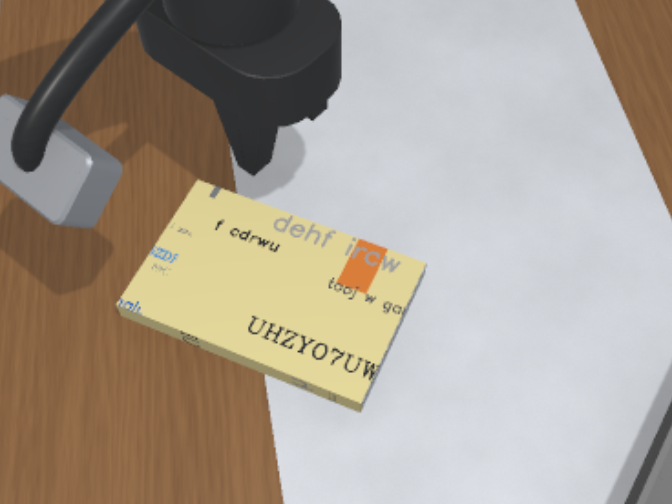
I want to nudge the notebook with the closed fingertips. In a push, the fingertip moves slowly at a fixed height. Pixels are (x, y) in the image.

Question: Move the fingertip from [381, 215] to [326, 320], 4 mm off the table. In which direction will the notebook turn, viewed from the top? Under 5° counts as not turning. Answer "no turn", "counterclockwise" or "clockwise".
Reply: clockwise
